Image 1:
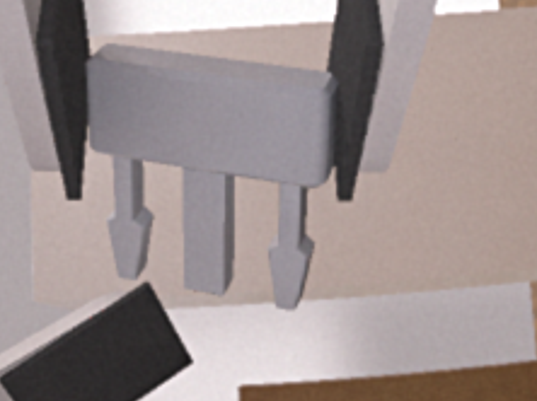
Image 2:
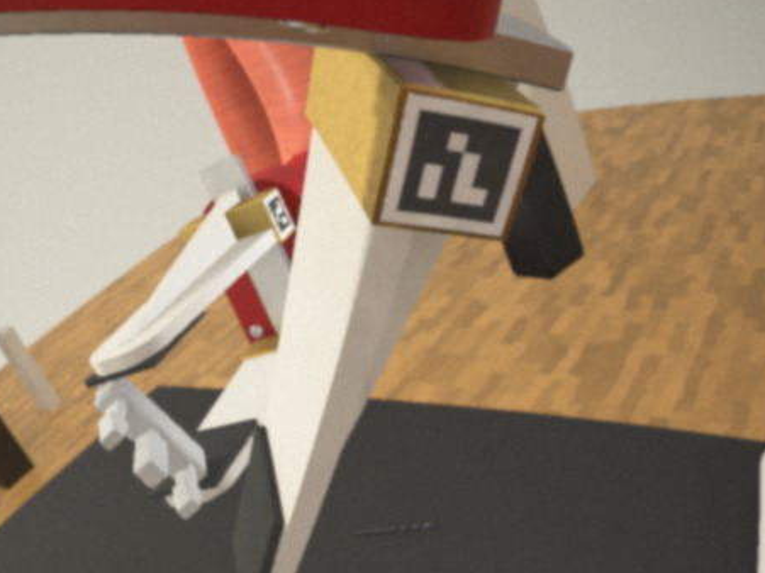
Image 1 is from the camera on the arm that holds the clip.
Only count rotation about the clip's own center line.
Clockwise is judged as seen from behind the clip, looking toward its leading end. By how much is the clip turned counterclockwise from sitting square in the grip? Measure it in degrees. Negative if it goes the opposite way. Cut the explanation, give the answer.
-18

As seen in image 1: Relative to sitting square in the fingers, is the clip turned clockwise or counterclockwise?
clockwise

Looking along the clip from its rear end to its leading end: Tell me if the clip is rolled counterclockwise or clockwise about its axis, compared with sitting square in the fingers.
clockwise
